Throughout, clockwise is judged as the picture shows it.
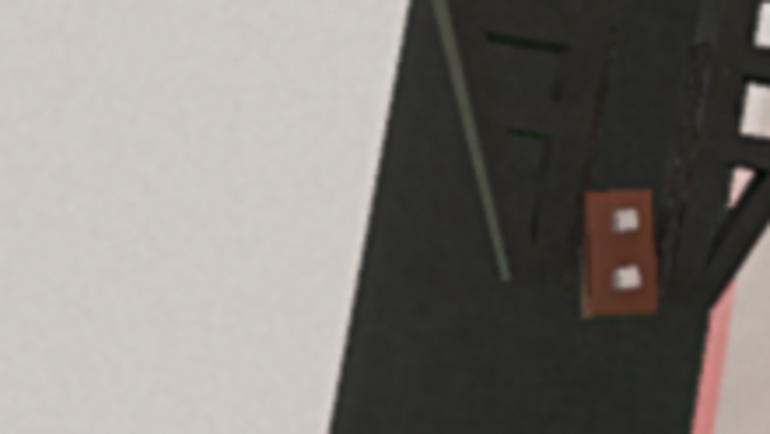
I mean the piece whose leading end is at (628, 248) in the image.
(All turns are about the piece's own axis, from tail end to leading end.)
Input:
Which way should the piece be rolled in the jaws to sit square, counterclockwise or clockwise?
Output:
Clockwise
